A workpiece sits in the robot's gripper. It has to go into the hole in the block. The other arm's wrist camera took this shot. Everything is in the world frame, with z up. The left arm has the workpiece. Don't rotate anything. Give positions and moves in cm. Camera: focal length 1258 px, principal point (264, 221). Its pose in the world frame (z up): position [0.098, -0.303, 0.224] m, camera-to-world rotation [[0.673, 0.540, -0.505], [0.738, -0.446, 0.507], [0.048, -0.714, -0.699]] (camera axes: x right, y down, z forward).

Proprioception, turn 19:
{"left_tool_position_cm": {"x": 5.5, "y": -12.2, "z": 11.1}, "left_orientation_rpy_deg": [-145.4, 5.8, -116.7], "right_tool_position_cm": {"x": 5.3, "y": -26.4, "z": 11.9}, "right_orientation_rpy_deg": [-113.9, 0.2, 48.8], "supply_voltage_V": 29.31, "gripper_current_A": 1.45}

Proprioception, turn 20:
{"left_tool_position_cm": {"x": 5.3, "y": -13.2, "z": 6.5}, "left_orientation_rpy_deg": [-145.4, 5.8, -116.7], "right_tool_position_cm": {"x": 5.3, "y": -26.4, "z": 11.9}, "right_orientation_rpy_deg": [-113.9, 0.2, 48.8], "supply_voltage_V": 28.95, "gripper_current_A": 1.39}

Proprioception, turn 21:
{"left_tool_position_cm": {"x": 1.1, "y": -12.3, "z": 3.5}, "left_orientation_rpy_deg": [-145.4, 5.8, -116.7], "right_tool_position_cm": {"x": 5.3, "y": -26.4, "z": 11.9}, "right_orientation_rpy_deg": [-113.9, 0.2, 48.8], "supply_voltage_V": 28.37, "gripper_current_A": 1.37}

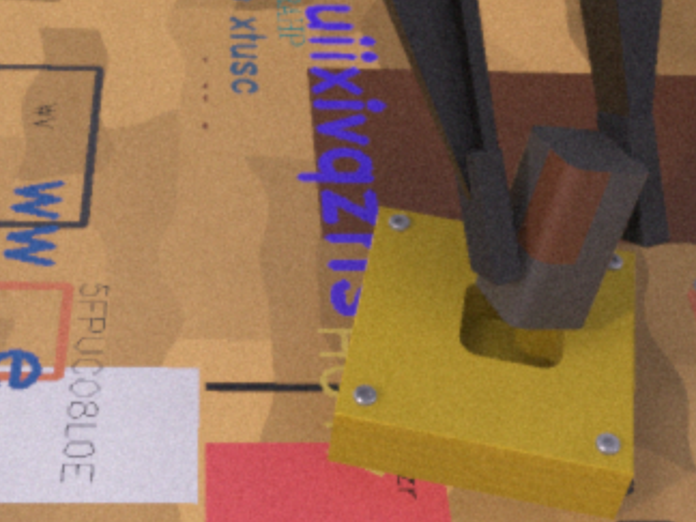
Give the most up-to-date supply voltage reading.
28.37 V

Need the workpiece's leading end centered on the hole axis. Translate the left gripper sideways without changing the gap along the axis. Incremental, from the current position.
{"x": -0.1, "y": -0.3, "z": 0.0}
